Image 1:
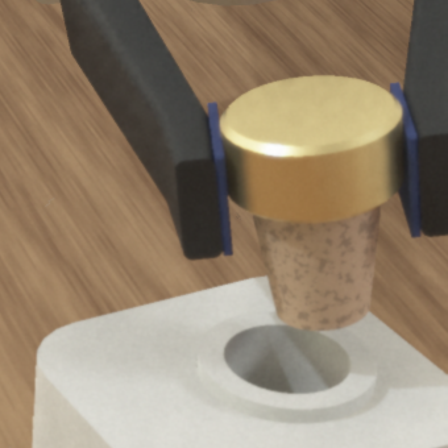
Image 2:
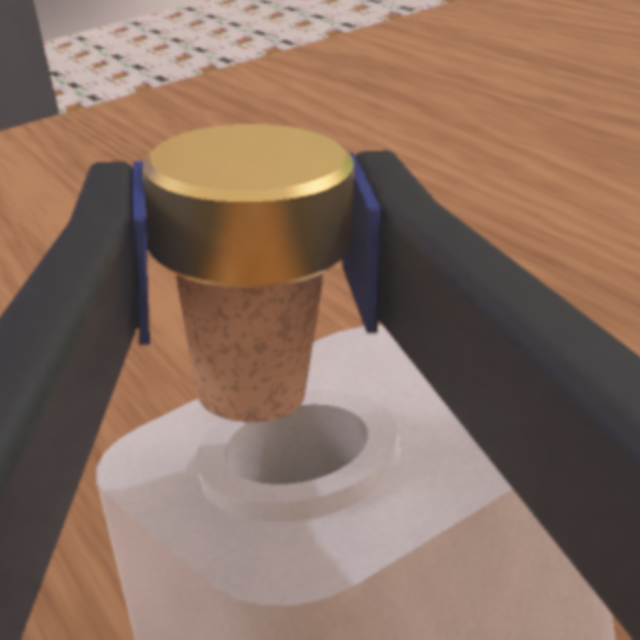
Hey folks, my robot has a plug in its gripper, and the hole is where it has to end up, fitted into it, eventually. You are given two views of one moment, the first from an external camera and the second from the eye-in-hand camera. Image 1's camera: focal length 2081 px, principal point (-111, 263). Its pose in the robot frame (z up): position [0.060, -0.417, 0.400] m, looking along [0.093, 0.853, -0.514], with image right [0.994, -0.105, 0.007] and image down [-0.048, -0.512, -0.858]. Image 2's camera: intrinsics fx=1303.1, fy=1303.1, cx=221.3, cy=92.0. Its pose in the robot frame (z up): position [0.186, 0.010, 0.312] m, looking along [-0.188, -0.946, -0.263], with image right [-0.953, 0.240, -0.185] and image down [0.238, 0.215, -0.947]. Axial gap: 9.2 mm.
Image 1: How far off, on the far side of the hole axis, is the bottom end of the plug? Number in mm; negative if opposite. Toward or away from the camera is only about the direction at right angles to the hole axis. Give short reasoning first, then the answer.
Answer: Image 1: tip at (322, 307), hole at (287, 358)
Image 2: tip at (251, 393), hole at (295, 442)
Let g be the gap along the axis, d the offset away from image 1's camera, and s the offset to the right in image 1
s ≈ 4.5 mm
In image 1 it looks 8.7 mm out along the axis: 0.84 g + 0.54 d = 8.7
In image 2 it looks 7.4 mm out along the axis: 0.86 g - 0.5 d + 0.07 s = 7.4
Solving: g = 9.2 mm, d = 1.7 mm
So: 1.7
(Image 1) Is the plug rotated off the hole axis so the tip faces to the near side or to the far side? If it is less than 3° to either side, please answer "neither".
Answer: neither
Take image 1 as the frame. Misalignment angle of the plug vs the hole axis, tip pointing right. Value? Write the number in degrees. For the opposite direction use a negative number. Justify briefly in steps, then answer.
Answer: Tip at (322, 307)
30 mm back along its center line: (311, 136)
If it were straight, that would be at (345, 138)
The difference has a component of 34.0 px left
At about 6.75 px/mm, that's 34.0 / 6.75 = 5.0 mm
Its back end leans asin(5.0 / 30) = 10° that way, so its tip points right
So: 10
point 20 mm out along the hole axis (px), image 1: (300, 250)
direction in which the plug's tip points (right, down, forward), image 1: [0.15, 0.87, 0.46]
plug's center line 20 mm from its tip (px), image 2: (249, 258)
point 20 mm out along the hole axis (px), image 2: (270, 311)
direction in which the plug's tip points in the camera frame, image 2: [0.02, 0.96, 0.29]
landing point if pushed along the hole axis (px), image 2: (263, 453)
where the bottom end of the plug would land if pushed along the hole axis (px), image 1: (316, 356)
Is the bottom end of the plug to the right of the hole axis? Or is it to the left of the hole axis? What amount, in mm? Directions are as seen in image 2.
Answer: left, 4.7 mm
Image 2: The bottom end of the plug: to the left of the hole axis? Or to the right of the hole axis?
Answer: left
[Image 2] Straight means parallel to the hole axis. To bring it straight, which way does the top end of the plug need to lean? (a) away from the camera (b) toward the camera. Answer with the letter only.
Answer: a
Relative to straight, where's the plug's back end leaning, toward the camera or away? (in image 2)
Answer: It's leaning toward the camera.
